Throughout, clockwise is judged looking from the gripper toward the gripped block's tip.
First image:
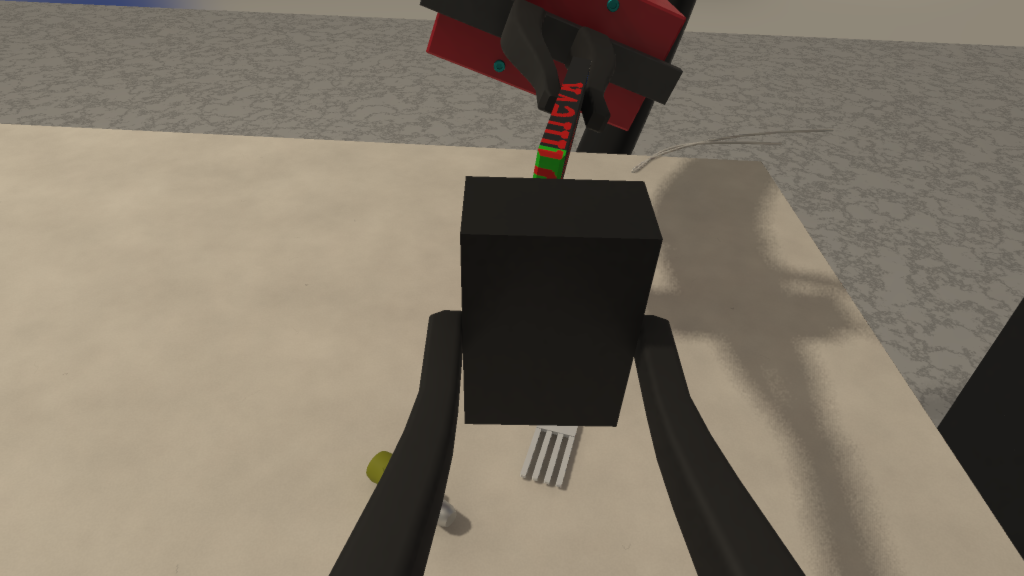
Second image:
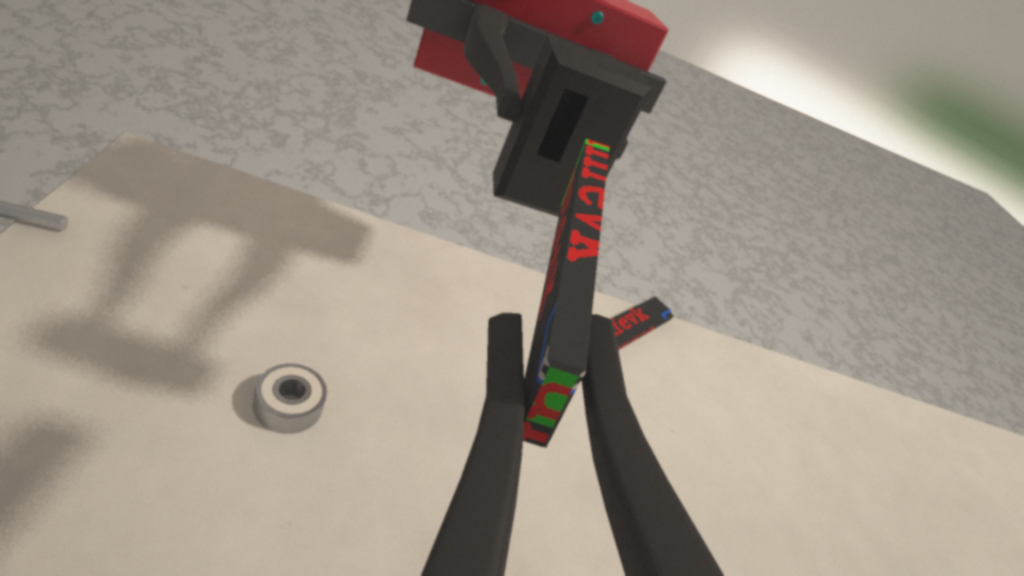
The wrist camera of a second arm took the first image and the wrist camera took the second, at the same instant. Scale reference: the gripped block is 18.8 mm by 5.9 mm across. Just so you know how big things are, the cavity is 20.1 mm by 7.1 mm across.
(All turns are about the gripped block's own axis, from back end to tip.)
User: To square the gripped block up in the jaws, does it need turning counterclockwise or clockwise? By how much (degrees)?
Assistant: 14° counterclockwise
